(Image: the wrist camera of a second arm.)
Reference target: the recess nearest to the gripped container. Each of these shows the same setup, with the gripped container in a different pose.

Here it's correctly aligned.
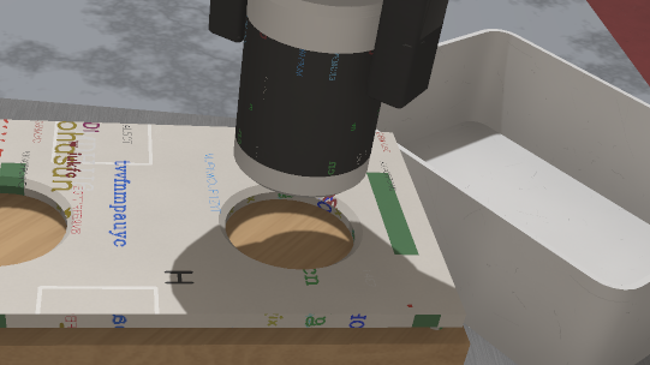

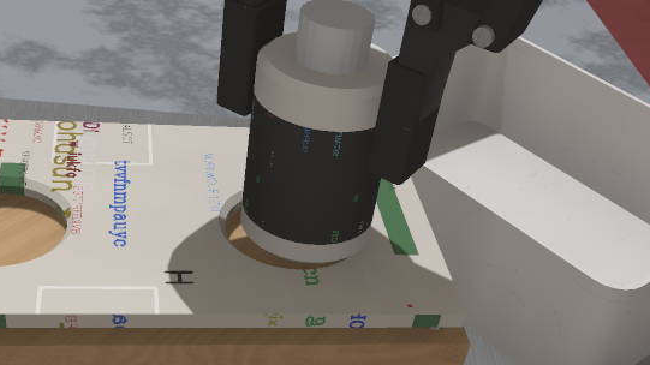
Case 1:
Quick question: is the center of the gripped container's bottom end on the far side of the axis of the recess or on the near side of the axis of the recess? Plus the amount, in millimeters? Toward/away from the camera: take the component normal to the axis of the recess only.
Near side, 2.4 mm

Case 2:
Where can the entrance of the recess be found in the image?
(291, 223)

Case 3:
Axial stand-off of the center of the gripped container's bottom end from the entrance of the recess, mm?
0.6 mm
